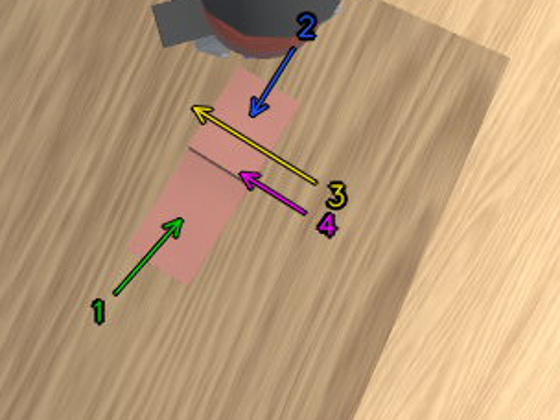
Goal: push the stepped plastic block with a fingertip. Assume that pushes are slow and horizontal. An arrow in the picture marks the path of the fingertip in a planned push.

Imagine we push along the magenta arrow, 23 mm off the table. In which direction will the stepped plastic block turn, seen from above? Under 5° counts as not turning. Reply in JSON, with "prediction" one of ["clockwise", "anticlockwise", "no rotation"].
{"prediction": "no rotation"}
